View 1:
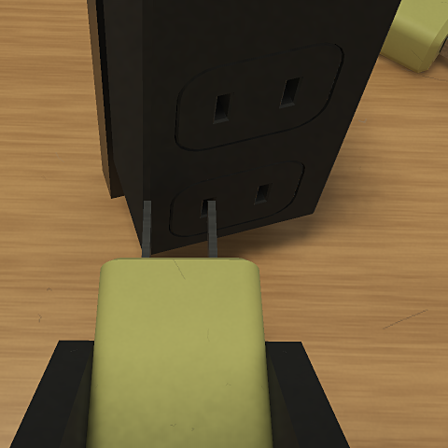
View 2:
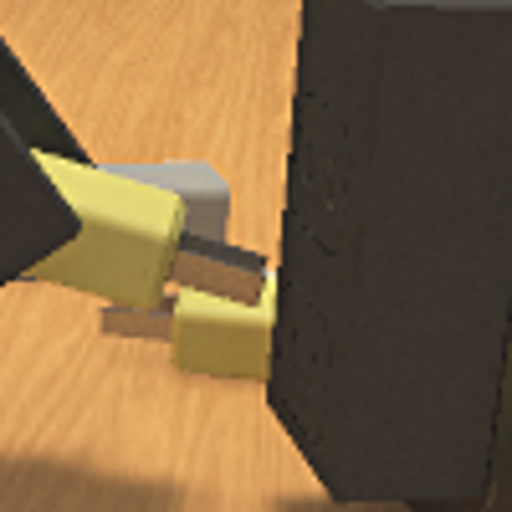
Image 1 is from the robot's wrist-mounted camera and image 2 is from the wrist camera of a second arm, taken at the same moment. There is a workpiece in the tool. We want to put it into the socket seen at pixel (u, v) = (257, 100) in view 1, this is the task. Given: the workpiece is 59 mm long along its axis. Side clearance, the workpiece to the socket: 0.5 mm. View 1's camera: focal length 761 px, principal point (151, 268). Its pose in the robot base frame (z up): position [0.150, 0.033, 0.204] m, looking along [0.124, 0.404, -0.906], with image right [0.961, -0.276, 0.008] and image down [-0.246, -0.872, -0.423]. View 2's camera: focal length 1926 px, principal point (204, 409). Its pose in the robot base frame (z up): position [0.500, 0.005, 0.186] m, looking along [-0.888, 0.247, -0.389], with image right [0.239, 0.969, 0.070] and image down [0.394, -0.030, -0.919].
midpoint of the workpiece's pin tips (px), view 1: (179, 210)
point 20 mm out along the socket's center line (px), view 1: (297, 195)
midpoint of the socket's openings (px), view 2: (320, 173)
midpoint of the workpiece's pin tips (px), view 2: (262, 282)
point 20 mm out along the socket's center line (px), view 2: (208, 173)
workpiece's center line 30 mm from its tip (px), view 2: (106, 234)
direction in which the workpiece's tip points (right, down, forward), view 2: [0.96, 0.29, 0.05]
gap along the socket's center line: 4.2 mm
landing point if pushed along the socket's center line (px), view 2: (284, 281)
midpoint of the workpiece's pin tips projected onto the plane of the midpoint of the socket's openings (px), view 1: (173, 192)
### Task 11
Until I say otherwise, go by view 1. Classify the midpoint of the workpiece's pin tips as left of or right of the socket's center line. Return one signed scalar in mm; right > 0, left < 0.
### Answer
-20.8
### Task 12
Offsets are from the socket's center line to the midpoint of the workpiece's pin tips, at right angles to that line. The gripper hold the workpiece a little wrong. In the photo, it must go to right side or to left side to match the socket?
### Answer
Right side
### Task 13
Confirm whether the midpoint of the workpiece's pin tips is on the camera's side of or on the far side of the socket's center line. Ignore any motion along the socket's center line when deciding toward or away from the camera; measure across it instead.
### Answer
far side
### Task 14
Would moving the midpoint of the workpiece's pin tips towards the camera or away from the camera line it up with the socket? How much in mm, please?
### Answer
towards, 20.1 mm
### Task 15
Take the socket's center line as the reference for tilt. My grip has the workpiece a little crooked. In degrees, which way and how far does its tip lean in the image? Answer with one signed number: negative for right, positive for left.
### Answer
-13°
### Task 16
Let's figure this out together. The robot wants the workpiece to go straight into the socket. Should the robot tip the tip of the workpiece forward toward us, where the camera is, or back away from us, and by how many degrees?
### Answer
Forward toward us, 17 degrees.
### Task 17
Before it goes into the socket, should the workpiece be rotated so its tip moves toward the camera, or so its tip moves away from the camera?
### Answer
It should be rotated so its tip moves toward the camera.
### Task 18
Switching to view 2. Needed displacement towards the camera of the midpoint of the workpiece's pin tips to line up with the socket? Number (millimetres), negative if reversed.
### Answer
+21.6
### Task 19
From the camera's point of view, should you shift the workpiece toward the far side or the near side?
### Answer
The near side
